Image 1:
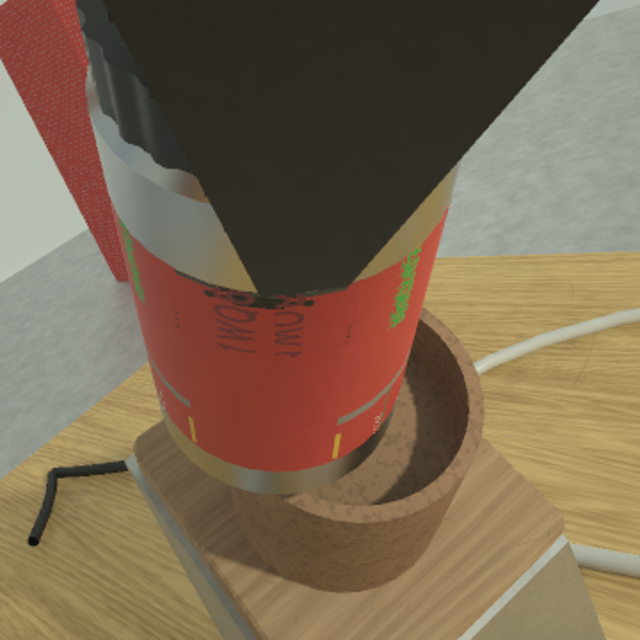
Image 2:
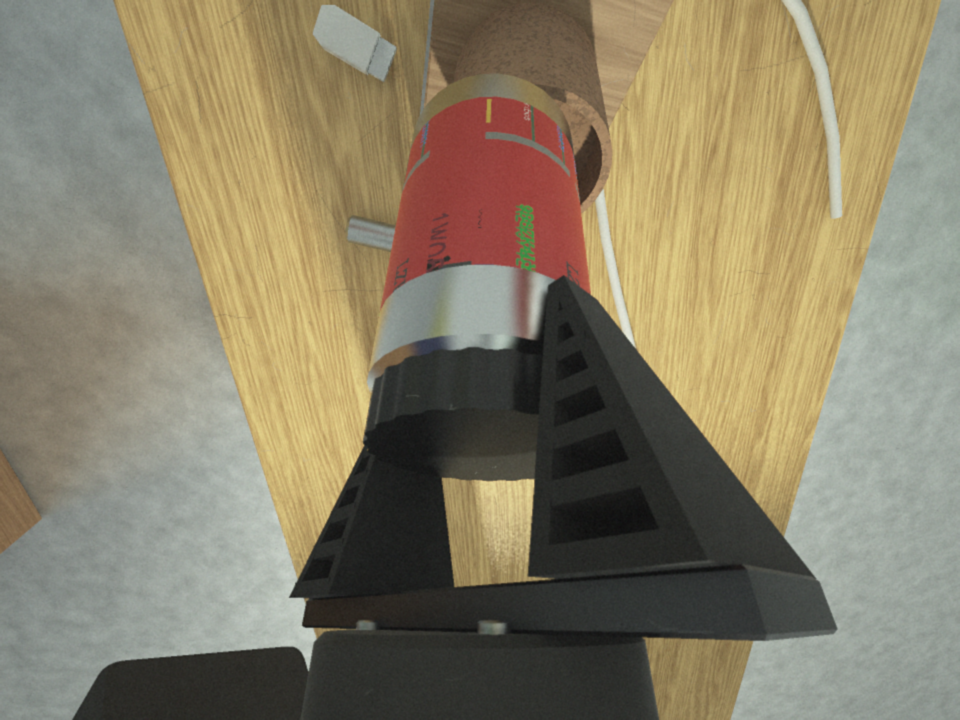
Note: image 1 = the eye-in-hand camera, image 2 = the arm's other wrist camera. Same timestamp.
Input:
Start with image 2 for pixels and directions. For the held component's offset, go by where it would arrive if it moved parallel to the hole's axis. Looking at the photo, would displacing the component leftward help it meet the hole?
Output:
No
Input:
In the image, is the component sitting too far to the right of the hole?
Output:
No
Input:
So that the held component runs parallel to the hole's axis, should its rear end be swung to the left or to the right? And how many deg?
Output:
0°
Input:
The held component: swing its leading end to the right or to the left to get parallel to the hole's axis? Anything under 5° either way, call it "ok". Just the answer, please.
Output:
ok
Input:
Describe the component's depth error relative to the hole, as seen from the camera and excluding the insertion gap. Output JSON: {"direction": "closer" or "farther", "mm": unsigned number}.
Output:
{"direction": "closer", "mm": 13.3}
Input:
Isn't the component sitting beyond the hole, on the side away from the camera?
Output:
No
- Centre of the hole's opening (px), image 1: [351, 389]
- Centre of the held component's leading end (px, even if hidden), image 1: [276, 380]
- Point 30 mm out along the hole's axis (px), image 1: [362, 323]
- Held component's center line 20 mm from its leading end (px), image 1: [276, 335]
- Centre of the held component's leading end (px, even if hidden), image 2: [491, 156]
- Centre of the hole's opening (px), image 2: [526, 172]
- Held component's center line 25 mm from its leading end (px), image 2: [489, 205]
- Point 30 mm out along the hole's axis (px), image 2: [527, 228]
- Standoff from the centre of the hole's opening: 8.9 mm
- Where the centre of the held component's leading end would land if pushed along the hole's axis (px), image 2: [492, 140]
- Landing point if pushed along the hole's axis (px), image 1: [276, 398]
